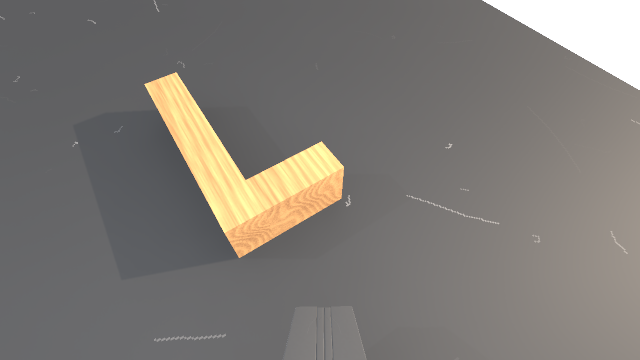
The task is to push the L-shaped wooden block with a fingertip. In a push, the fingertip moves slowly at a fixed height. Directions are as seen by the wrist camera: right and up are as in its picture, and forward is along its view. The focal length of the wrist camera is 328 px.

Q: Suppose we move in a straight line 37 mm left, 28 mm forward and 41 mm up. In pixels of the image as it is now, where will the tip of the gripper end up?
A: (218, 184)

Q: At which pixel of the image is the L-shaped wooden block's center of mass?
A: (228, 164)

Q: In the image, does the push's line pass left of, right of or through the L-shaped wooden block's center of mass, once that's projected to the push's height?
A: Left of it

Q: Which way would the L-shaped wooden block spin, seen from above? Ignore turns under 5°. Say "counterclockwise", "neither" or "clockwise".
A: clockwise

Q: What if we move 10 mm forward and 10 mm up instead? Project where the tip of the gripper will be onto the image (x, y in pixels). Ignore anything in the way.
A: (323, 287)

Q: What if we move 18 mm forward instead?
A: (323, 311)

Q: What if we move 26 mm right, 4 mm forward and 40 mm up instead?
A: (417, 188)

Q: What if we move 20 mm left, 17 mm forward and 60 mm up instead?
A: (259, 125)
